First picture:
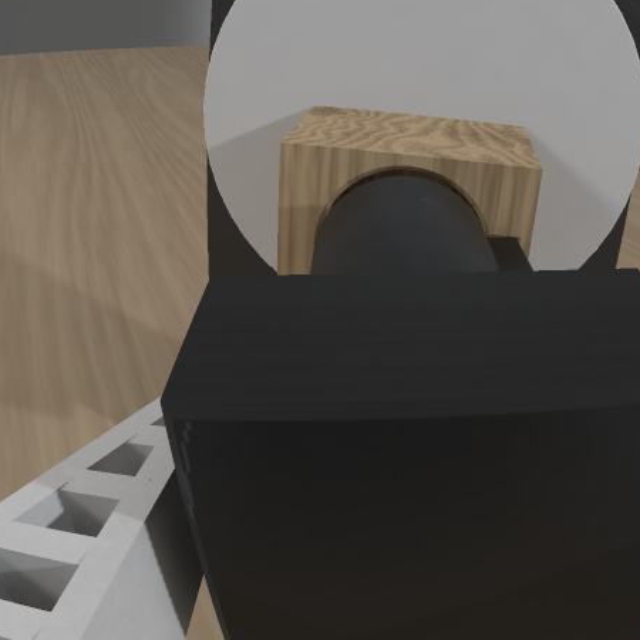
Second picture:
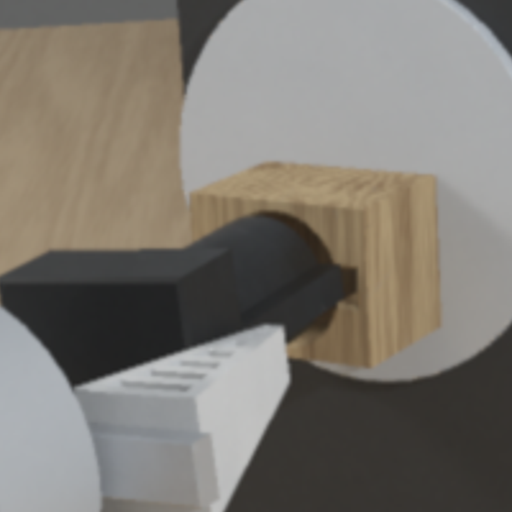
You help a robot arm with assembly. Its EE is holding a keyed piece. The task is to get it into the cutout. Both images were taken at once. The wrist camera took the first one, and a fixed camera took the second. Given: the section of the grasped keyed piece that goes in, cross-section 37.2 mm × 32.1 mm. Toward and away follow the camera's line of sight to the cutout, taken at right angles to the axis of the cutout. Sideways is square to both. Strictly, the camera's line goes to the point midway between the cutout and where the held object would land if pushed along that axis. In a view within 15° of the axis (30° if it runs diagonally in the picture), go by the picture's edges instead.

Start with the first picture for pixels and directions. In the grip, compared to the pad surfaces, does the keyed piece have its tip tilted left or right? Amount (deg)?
7° left
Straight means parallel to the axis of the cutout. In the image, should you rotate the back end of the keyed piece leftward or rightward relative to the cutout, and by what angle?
Leftward, 7°
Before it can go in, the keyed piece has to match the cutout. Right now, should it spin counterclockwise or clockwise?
clockwise
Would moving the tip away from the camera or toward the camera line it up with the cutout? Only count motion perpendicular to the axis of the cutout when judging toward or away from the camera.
away
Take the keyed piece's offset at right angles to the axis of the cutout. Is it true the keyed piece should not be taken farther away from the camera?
No
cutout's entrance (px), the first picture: [401, 251]
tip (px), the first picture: [400, 256]
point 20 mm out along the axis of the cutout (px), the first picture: [394, 298]
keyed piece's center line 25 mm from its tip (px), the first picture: [409, 323]
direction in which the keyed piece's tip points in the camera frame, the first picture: [-0.14, -0.37, 0.92]
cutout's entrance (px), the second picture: [278, 279]
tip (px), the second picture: [263, 279]
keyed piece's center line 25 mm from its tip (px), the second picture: [215, 309]
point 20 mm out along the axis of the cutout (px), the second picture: [232, 302]
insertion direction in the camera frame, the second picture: [0.55, -0.25, 0.80]
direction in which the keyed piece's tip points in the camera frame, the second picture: [0.45, -0.27, 0.85]
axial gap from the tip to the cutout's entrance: 6.3 mm
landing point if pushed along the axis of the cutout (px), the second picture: [277, 272]
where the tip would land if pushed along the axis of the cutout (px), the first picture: [402, 244]
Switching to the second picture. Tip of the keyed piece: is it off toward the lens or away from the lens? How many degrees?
Away from the lens, 6°
